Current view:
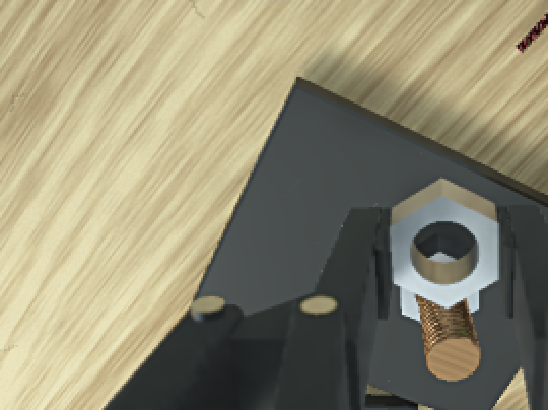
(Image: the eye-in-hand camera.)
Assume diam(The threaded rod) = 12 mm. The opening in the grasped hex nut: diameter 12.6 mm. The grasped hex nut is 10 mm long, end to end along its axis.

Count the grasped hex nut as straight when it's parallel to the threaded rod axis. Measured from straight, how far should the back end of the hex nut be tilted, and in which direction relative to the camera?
5°, away from the camera

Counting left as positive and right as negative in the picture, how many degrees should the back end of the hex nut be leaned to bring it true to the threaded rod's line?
-5°

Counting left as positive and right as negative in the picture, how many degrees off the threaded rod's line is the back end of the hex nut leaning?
5°

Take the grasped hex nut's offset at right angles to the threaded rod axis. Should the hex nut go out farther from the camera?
Yes
